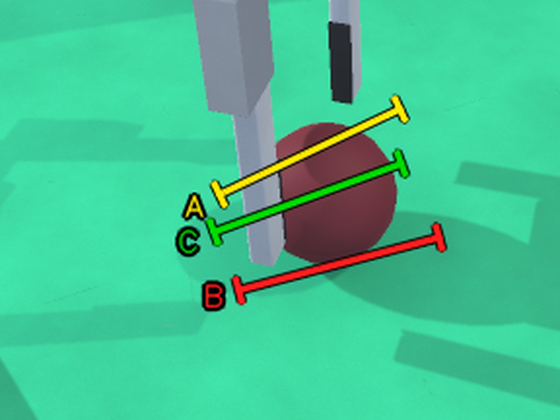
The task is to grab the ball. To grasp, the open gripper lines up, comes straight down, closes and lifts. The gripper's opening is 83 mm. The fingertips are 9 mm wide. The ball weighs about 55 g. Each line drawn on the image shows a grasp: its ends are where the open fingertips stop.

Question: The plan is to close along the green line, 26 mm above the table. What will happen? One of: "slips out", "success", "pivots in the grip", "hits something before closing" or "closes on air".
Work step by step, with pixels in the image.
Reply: Open fingertips: (213, 232) and (401, 163)
Way in: clear.
The fingers overlap it by 30 mm from their tips.
Width at the pads: 55 mm
Once gripped, the pads press on it head-on.
Weight: about 55 g
Center of mass: (326, 193), 4 mm horizontally from the middle of where it's gripped
The pads can hold that.
Answer: success
